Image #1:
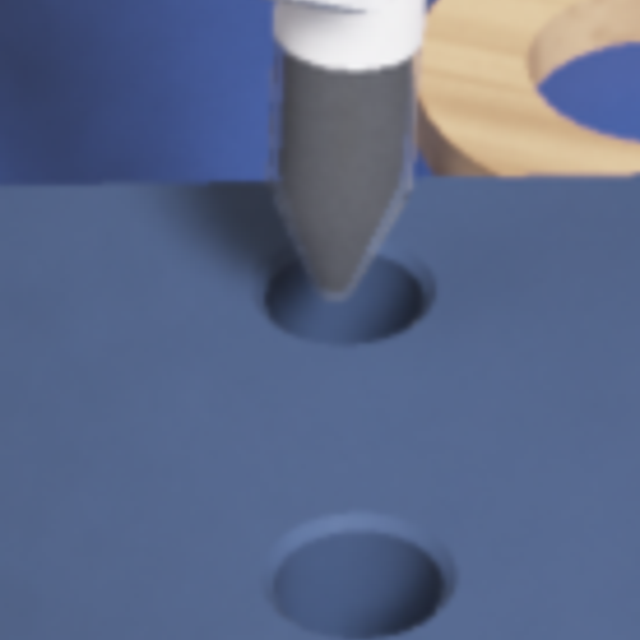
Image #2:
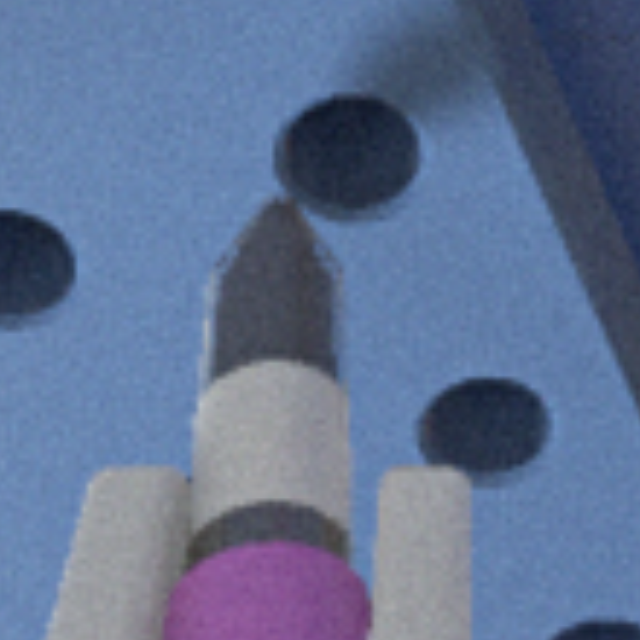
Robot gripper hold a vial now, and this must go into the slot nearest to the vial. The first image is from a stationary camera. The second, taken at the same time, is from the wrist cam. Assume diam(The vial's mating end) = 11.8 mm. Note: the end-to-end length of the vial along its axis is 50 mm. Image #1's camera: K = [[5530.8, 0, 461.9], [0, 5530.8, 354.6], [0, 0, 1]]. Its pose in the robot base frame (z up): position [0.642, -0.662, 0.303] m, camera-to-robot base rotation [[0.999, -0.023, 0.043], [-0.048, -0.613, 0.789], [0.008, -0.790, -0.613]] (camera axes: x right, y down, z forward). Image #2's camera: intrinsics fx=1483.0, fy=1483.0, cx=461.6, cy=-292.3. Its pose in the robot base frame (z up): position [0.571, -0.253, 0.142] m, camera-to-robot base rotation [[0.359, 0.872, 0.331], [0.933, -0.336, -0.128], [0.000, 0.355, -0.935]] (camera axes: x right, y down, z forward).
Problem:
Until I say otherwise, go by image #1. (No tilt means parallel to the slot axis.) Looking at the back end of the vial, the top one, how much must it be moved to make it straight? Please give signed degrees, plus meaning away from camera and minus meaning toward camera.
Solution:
-5°
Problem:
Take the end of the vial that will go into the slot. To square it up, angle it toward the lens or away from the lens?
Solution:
Away from the lens
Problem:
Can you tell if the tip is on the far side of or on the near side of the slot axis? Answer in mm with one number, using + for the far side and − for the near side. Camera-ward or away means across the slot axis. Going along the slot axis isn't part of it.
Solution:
-6.7
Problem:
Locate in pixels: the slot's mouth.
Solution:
(344, 288)
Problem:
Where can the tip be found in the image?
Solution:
(333, 292)
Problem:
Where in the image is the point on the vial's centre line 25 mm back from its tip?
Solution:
(348, 25)
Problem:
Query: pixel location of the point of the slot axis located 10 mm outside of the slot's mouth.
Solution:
(343, 191)
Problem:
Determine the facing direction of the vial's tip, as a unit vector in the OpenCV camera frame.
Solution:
[-0.06, 0.84, 0.54]
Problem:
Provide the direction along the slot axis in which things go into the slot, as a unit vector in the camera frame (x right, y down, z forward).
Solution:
[-0.01, 0.79, 0.61]
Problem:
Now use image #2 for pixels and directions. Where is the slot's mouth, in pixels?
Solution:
(352, 159)
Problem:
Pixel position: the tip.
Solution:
(278, 203)
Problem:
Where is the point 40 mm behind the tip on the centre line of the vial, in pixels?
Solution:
(268, 604)
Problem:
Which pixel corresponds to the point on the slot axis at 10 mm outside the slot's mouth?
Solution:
(344, 230)
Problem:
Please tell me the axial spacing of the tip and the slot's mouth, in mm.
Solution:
4.7 mm
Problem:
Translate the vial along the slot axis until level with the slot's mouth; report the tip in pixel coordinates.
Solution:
(284, 171)
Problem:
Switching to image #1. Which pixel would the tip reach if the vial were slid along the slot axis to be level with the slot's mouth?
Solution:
(333, 337)
